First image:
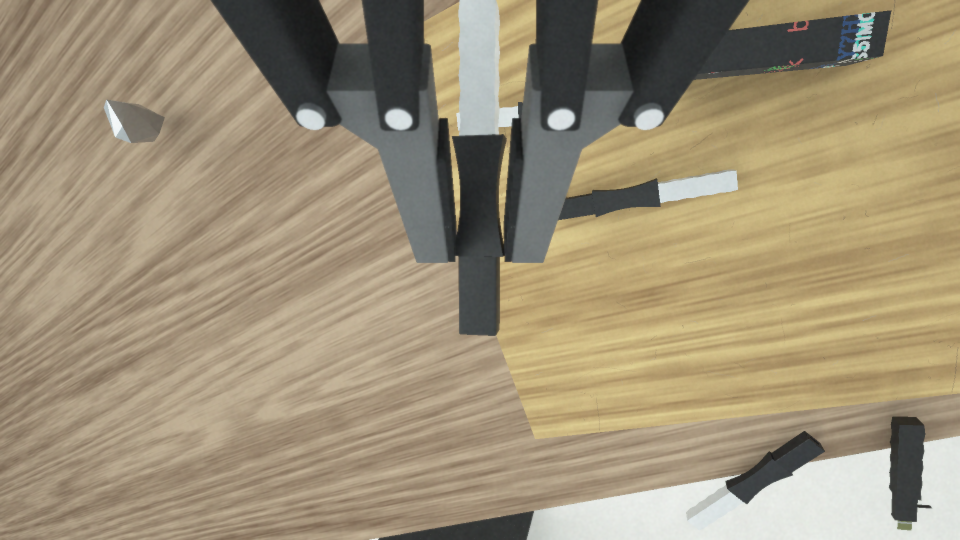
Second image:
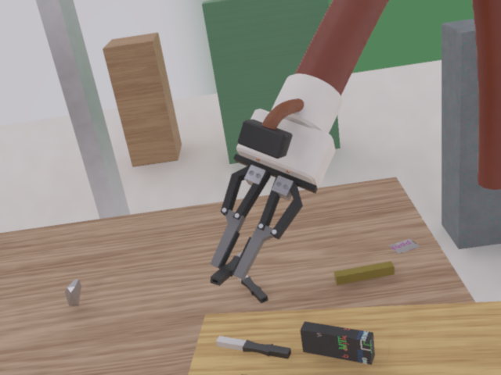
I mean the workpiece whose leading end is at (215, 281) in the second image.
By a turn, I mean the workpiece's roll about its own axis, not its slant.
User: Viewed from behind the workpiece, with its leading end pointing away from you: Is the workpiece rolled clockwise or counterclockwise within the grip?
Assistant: clockwise
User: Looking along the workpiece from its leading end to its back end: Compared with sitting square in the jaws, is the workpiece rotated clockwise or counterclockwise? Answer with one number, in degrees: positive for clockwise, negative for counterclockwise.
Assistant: -11
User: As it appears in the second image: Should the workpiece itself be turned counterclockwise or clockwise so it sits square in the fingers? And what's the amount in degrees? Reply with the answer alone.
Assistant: 11 degrees clockwise
